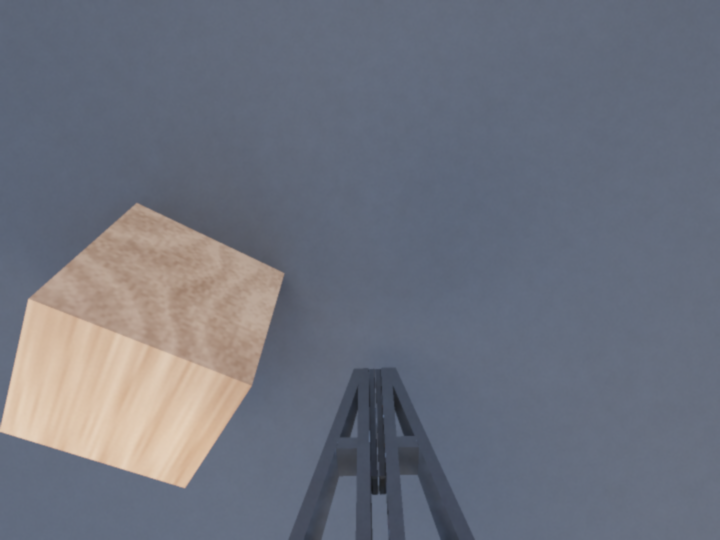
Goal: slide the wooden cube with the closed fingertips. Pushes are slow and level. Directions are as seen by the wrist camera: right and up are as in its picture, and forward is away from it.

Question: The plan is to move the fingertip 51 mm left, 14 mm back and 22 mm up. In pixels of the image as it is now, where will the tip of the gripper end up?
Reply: [197, 311]

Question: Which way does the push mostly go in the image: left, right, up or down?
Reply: left

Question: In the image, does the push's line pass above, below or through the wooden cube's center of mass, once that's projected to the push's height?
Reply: Above it

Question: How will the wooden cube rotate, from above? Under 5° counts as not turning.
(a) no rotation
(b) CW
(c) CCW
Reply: c

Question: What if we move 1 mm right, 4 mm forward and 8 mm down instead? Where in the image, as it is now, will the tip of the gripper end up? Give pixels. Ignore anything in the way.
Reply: [378, 398]

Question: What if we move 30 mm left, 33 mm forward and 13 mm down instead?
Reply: [295, 387]
